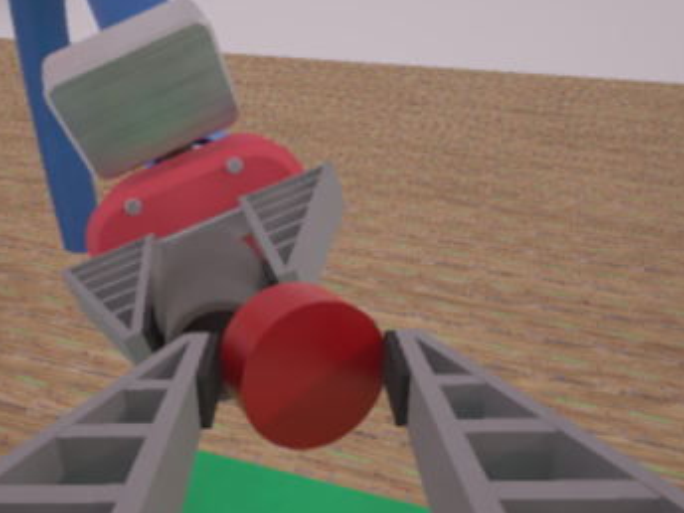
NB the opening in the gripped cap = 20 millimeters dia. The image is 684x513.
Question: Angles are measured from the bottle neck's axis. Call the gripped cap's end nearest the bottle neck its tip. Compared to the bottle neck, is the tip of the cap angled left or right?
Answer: Left.
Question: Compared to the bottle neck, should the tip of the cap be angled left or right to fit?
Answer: Right.
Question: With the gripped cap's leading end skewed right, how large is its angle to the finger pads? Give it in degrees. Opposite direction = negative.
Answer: -24
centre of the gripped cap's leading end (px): (288, 351)
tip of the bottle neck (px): (222, 353)
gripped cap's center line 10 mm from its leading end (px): (314, 375)
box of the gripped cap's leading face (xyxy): [218, 281, 352, 416]
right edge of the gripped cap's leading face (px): (351, 326)
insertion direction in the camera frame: [-0.15, -0.37, 0.92]
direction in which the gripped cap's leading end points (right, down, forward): [-0.37, -0.32, 0.87]
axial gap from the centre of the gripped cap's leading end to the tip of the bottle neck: 5.7 mm
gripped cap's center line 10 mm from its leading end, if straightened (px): (299, 379)
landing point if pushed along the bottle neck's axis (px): (283, 338)
